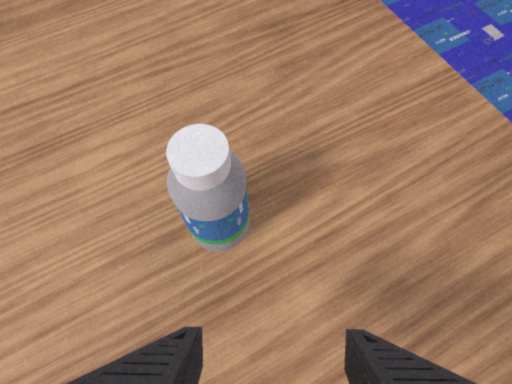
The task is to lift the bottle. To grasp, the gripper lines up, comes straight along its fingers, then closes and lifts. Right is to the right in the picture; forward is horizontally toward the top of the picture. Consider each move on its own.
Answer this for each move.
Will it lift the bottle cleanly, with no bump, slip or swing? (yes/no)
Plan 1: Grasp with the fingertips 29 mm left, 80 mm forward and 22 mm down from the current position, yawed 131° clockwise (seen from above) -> yes
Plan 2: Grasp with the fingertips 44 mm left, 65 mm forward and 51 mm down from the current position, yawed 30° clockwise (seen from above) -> no
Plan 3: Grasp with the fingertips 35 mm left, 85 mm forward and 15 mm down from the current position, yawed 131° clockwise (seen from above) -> yes
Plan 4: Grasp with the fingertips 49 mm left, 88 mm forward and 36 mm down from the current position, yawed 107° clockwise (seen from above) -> no
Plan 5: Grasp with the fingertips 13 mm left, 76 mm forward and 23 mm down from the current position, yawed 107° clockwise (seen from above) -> yes
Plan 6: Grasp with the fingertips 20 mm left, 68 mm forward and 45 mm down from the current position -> no
